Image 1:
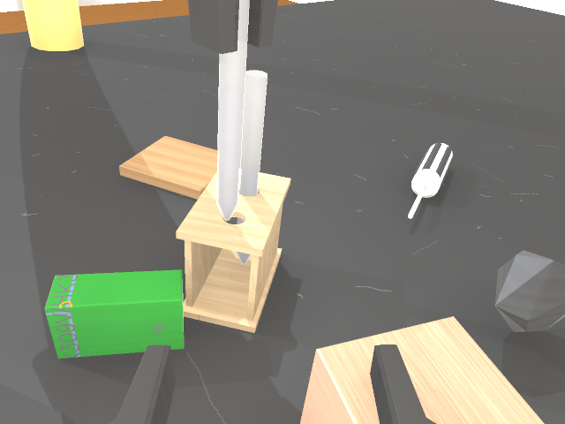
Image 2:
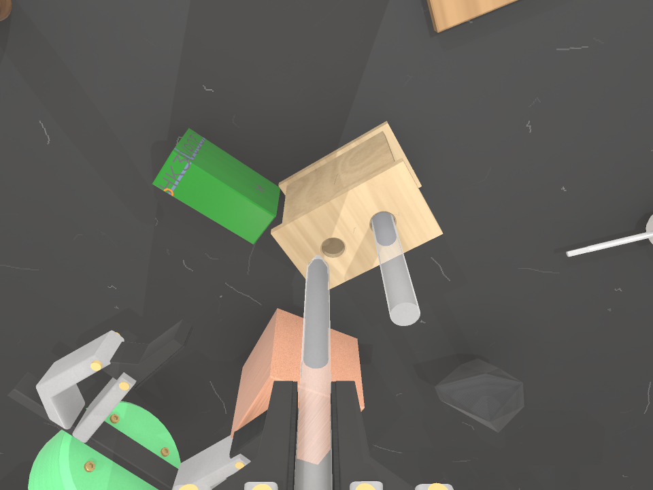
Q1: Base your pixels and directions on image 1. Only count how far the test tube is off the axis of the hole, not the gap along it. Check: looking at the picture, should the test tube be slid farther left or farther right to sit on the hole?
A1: Farther right

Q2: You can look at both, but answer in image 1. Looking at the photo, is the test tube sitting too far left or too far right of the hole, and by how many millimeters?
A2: Too far left, 3.1 mm

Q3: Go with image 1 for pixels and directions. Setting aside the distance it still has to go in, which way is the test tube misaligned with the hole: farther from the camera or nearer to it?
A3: Nearer
